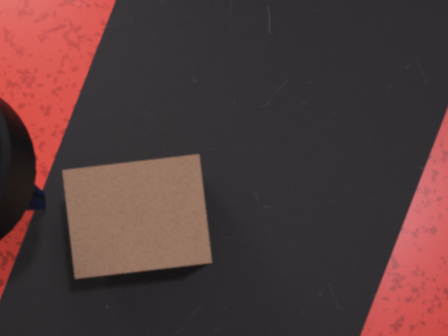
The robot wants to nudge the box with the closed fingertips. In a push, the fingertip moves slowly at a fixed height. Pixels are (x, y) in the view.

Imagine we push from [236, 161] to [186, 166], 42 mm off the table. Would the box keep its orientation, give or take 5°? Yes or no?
No
